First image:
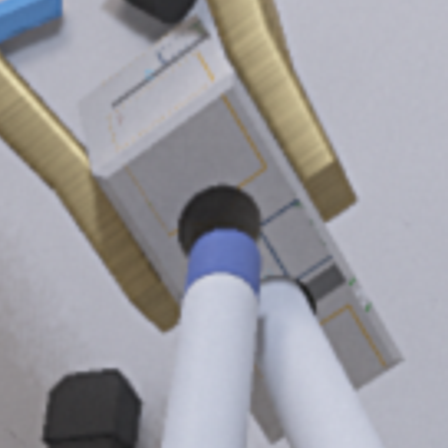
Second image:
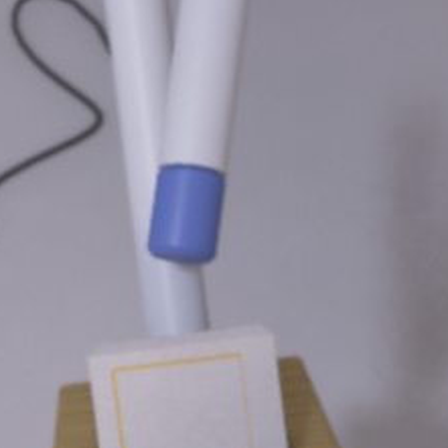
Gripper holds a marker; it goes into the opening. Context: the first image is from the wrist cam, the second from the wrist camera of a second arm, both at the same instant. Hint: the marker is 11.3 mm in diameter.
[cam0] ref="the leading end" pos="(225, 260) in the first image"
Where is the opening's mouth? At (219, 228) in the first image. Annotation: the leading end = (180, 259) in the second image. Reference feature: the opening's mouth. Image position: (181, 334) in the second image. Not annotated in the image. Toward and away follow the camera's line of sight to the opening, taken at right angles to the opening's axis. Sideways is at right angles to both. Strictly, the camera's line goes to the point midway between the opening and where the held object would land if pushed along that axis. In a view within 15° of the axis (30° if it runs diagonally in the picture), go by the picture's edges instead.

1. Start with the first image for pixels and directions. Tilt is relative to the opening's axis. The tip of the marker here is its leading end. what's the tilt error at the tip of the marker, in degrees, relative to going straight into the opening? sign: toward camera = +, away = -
+7°

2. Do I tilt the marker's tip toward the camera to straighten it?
No.

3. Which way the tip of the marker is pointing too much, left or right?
It points too much to the right.

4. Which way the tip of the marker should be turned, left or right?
It should be turned to the left.

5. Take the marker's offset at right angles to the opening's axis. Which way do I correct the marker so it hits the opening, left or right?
right

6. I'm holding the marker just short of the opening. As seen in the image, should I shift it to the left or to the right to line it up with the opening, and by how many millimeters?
To the right, 1.1 mm

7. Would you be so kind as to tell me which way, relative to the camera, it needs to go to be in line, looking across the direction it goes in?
Toward the camera

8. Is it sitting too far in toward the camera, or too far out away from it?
Too far out away from it
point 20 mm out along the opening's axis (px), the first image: (235, 265)
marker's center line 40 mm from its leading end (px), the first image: (208, 405)
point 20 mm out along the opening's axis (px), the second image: (166, 210)
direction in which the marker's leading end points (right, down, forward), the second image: [-0.14, 0.99, -0.06]
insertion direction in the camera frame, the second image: [0.13, 0.99, 0.01]
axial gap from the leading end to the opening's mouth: 12.0 mm
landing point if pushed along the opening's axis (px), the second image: (189, 333)
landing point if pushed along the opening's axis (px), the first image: (216, 239)

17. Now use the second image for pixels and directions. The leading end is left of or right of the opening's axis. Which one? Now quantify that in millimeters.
right, 1.3 mm
